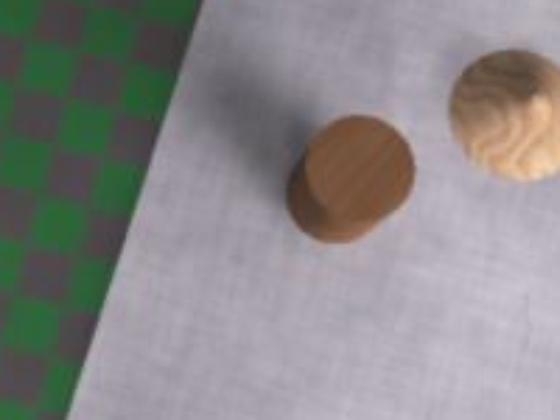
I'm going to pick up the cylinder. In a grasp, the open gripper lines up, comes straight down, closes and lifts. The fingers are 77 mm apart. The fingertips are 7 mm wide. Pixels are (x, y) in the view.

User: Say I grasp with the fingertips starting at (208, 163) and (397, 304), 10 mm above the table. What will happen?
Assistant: A finger catches its edge, and pushes it aside.
